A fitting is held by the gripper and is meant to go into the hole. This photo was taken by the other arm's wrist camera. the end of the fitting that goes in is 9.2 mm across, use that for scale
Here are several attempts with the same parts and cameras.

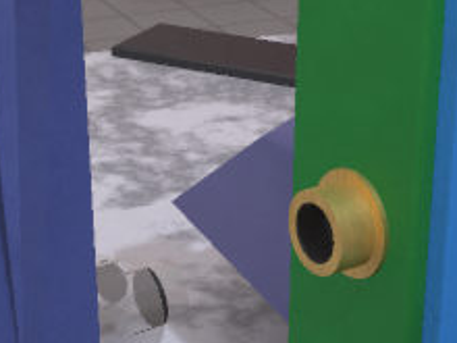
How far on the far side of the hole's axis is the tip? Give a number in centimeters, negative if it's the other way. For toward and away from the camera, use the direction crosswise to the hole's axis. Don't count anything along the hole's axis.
0.25
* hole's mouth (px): [314, 233]

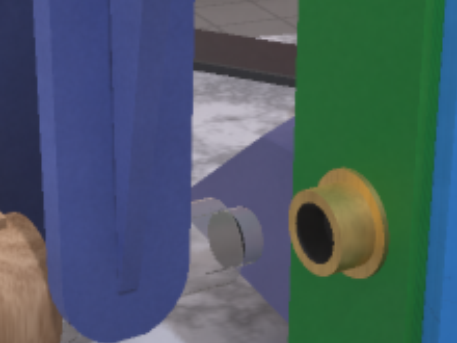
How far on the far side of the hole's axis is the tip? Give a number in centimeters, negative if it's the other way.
0.56
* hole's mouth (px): [314, 233]

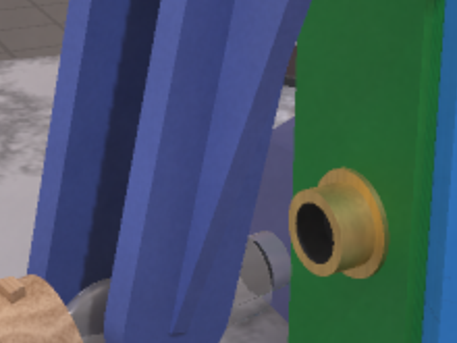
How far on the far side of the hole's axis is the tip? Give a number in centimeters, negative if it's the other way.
-0.03
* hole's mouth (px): [314, 233]

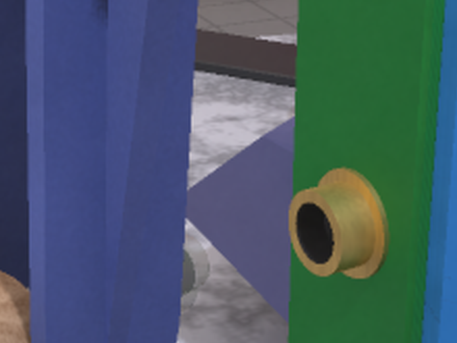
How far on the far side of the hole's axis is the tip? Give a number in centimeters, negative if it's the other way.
1.03
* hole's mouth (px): [314, 233]
